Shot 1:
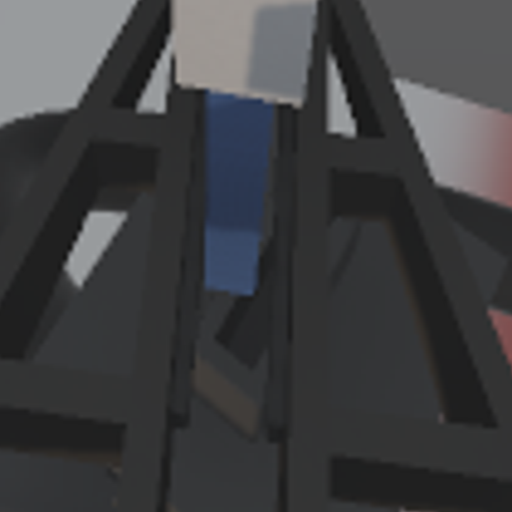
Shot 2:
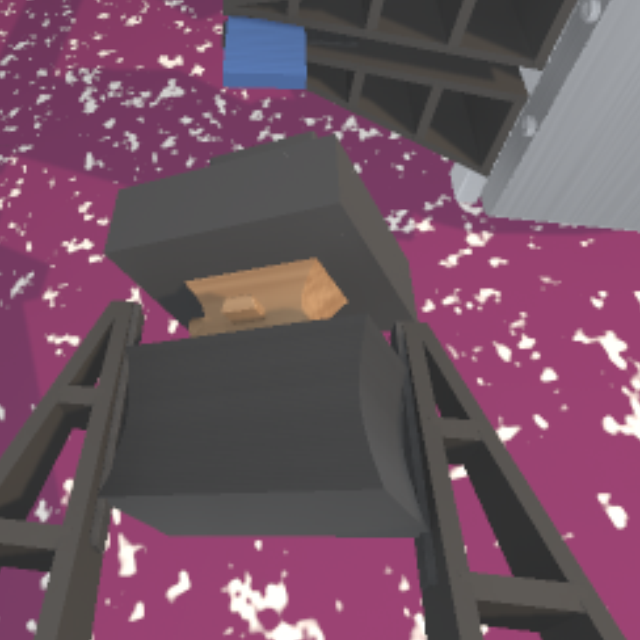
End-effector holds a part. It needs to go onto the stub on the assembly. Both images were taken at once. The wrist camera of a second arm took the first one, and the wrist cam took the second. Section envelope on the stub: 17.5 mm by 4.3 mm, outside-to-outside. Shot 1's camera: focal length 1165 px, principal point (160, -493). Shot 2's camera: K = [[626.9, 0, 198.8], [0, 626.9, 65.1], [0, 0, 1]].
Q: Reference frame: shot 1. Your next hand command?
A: Roll the part 25° clockwise, as seen from its rear end. Shift the part 4.5 mm left and 1.4 mm farther from the camera. Then guide it straight on.
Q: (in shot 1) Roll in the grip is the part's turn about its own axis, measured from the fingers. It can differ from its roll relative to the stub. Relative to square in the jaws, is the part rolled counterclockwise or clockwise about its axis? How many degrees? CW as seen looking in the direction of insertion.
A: Counterclockwise, 25°
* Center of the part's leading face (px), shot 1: (281, 267)
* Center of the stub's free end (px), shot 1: (242, 182)
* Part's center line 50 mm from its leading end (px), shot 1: (261, 390)
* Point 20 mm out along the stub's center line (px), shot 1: (237, 253)
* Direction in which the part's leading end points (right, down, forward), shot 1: [-0.02, -0.74, -0.67]
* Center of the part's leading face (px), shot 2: (269, 157)
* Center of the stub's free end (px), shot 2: (264, 80)
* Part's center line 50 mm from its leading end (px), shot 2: (261, 440)
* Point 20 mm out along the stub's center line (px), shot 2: (261, 155)
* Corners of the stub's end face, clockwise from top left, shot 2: (222, 72), (306, 74), (305, 89), (222, 87)
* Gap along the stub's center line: 16.7 mm
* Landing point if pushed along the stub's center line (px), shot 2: (270, 96)
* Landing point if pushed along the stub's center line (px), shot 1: (289, 208)
